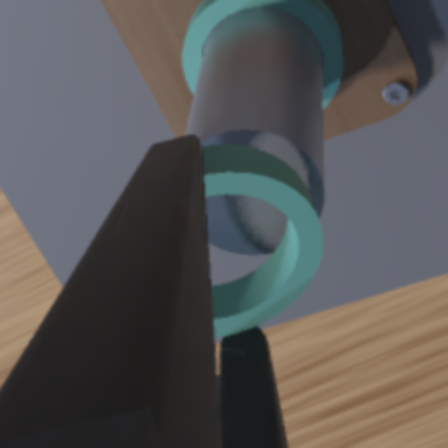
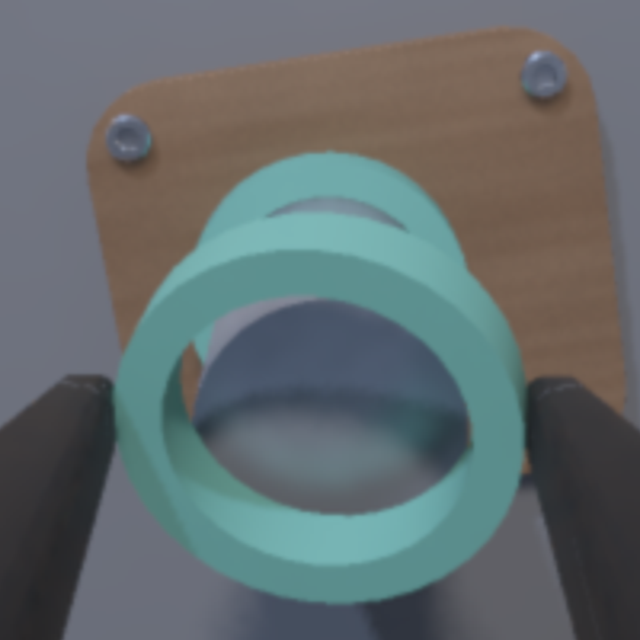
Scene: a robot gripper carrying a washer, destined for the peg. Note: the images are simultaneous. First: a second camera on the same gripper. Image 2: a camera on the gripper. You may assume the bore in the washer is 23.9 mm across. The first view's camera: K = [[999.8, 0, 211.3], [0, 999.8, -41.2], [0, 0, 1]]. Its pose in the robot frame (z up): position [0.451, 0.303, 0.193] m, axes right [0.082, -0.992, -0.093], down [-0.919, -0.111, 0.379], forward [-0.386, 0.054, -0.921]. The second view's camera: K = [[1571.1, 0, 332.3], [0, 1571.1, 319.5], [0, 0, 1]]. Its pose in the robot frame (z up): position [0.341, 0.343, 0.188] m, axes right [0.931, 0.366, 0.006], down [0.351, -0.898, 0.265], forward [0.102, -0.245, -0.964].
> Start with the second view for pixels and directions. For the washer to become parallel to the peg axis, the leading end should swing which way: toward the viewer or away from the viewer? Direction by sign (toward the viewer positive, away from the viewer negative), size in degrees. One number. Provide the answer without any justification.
-13

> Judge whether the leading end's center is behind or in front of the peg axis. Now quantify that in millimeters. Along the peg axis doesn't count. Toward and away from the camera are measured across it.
In front, 5.7 mm

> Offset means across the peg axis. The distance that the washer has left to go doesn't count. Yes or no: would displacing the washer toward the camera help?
No
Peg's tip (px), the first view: (249, 194)
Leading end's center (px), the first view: (210, 227)
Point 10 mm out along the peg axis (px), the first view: (245, 234)
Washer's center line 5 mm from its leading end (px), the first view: (216, 250)
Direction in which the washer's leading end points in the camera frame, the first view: [-0.16, -0.45, 0.88]
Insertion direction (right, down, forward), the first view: [0.09, -0.38, 0.92]
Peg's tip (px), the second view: (330, 433)
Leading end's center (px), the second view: (328, 391)
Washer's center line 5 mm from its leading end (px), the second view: (318, 425)
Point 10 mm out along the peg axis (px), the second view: (330, 476)
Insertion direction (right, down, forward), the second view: [-0.01, -0.27, 0.96]
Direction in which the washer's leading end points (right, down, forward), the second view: [0.15, -0.47, 0.87]
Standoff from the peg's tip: 6.3 mm
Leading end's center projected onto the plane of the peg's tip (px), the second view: (327, 368)
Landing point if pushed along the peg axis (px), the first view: (214, 202)
